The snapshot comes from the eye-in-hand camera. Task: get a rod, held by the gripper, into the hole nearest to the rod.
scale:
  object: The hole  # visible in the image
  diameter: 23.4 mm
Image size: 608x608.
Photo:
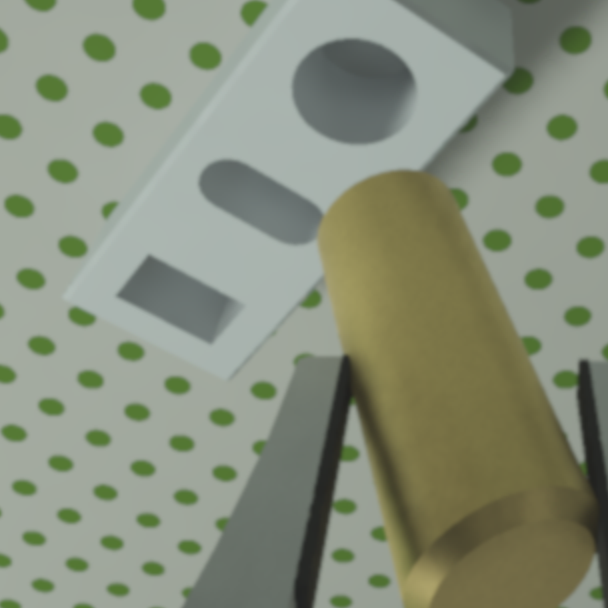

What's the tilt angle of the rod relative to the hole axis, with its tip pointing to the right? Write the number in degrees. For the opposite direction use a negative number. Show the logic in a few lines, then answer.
Tip at x=385, y=219
50 mm back along its center line: x=494, y=529
If it were straight, that would be at x=334, y=553
The difference has a component of 154.8 px to the right
At about 9.43 px/mm, that's 154.8 / 9.43 = 16.4 mm
Its tail end leans asin(16.4 / 50) = 19° that way, so its tip points to the left
=> -19
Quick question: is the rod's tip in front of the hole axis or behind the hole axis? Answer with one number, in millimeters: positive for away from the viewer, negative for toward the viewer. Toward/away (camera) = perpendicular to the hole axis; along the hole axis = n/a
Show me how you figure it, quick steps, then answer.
Tip at x=385, y=219, hole at x=354, y=93
Gap along the axis ≈ 28.7 mm
Pushed straight in, it lands at x=402, y=114
Its miss has a component of 12.2 px away from the viewer
Scale that way ≈ 4.51 px/mm
Offset = 12.2 / 4.51 = 2.7 mm
=> 2.7
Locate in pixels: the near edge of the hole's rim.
x=364, y=39
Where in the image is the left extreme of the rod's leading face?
x=328, y=222
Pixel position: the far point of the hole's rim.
x=345, y=143
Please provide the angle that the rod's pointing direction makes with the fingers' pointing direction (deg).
21°
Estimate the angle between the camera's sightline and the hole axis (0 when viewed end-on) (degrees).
34°
